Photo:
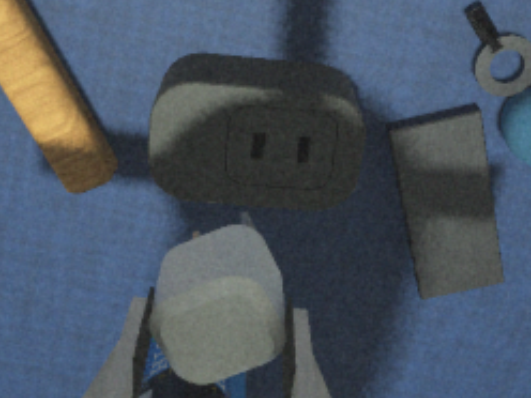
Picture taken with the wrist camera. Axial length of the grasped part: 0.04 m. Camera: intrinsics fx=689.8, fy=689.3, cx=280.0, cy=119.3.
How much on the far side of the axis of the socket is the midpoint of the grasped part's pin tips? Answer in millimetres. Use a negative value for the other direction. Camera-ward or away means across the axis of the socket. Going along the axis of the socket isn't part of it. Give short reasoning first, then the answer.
Tip at (225, 231), socket at (280, 148)
Gap along the axis ≈ 29.1 mm
Pushed straight in, it lands at (230, 175)
Its miss has a component of 27.8 px away from the camera
Scale that way ≈ 3.21 px/mm
Offset = 27.8 / 3.21 = 8.7 mm
=> 8.7

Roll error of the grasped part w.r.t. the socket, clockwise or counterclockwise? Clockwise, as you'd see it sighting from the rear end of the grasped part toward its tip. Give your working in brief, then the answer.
Across its tip, its midline runs from (198, 242) to (252, 220)
Matched to the socket, that would run from (196, 229) to (254, 233)
So it's rolled about 29° counterclockwise
=> Counterclockwise

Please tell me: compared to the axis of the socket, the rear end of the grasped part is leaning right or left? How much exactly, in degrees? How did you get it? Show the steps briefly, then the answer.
Tip at (225, 231)
30 mm back along its center line: (219, 306)
If it were straight, that would be at (218, 311)
The difference has a component of 1.5 px right
At about 4.97 px/mm, that's 1.5 / 4.97 = 0.3 mm
Its rear end leans asin(0.3 / 30) = 1° that way, so its tip points left
=> 1° right

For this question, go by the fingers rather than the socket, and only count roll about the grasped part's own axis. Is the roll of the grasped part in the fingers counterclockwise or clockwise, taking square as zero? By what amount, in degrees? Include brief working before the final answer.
Across its tip, its midline runs from (198, 242) to (252, 220)
Square in the fingers, that would run from (196, 229) to (254, 233)
So it's rolled about 29° counterclockwise
=> 29° counterclockwise

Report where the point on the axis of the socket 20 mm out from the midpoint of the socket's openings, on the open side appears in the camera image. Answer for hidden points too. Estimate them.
(283, 182)

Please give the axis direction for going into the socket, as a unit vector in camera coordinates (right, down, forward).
[-0.03, -0.39, 0.92]

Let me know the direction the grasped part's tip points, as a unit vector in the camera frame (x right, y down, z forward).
[-0.04, -0.35, 0.93]

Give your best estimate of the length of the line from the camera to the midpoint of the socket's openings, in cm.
19.1 cm

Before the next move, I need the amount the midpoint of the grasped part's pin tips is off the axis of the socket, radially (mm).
16.5
